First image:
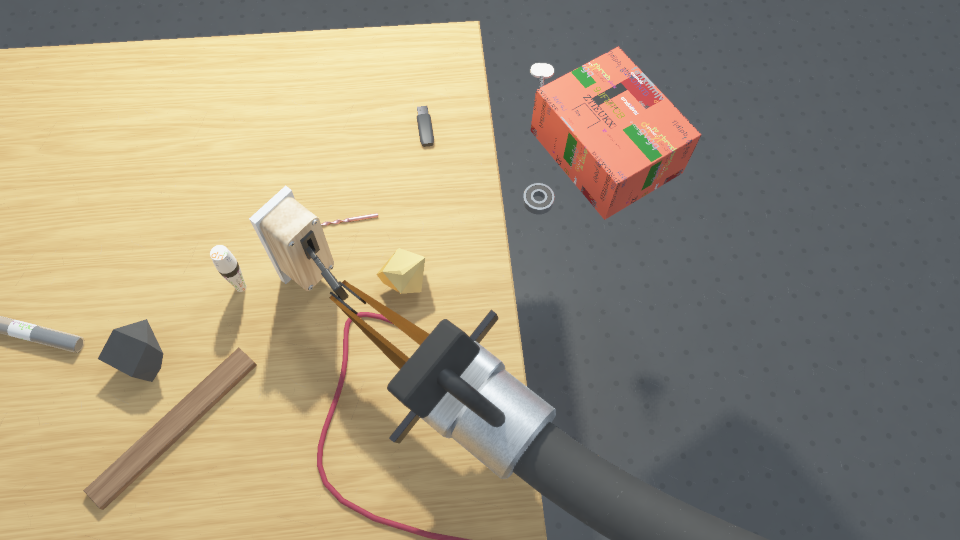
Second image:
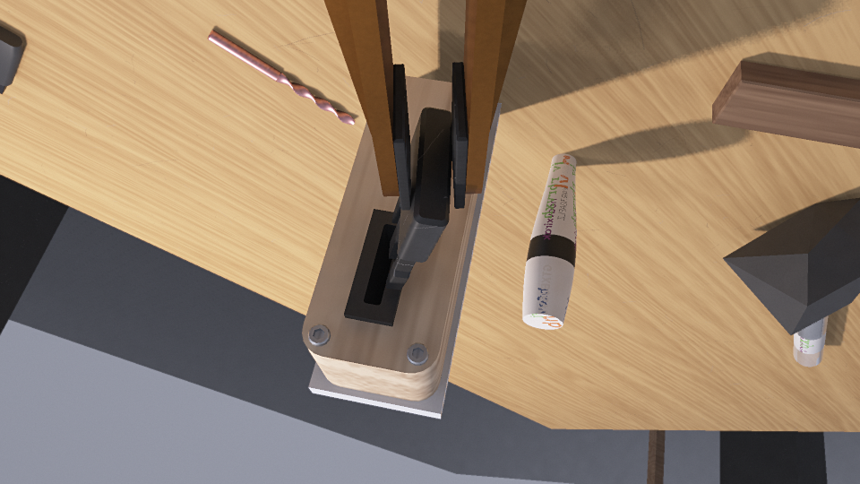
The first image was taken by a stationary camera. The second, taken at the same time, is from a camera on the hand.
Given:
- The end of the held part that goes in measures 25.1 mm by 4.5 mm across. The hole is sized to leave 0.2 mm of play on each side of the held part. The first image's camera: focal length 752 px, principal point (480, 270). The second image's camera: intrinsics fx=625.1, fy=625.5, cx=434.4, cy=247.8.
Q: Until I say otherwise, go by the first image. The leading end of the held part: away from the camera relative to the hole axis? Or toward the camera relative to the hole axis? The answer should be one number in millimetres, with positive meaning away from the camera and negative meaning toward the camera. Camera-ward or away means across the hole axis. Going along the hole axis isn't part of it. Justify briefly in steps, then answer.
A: The first image: tip at (311, 252), hole at (311, 246)
The second image: tip at (396, 251), hole at (382, 263)
Let g be the gap along the axis, d the offset away from the first image's camera, and s the offset downward in the first image
s ≈ 4.4 mm
In the first image it looks 3.7 mm out along the axis: 0.9 g + 0.44 d = 3.7
In the second image it looks 2.4 mm out along the axis: 0.44 g + 0.89 d - 0.16 s = 2.4
Solving: g = 3.2 mm, d = 1.9 mm
So: +1.9
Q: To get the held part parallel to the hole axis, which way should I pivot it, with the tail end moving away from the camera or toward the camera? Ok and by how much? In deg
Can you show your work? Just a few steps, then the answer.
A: Tip at (311, 252)
30 mm back along its center line: (329, 277)
If it were straight, that would be at (336, 272)
The difference has a component of 0.9 px toward the camera
At about 0.46 px/mm, that's 0.9 / 0.46 = 2.0 mm
Its tail end leans asin(2.0 / 30) = 4° that way, so its tip points away from the camera
So: Away, 4°
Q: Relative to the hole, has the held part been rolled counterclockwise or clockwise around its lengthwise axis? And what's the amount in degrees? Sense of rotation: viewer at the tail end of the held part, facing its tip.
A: Counterclockwise, 9°
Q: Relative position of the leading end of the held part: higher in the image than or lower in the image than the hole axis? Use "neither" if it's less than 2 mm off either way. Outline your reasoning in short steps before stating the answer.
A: Tip at (311, 252), hole at (311, 246)
Gap along the axis ≈ 3.2 mm
Pushed straight in, it lands at (308, 250)
Its miss has a component of 5.0 px down in the image
Scale that way ≈ 1.14 px/mm
Offset = 5.0 / 1.14 = 4.4 mm
So: Lower
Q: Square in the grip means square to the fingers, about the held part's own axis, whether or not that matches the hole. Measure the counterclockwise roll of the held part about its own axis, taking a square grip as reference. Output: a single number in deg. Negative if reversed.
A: -5
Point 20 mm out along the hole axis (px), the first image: (327, 259)
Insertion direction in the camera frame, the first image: [-0.77, -0.58, 0.25]
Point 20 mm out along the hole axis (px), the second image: (375, 230)
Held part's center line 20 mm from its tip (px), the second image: (409, 221)
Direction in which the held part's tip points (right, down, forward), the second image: [-0.22, 0.39, 0.90]
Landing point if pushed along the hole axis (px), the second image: (397, 256)
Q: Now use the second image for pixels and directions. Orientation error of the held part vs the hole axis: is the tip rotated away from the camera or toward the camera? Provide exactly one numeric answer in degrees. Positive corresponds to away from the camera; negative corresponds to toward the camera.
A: +6
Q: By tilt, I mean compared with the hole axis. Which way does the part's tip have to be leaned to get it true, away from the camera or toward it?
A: Toward
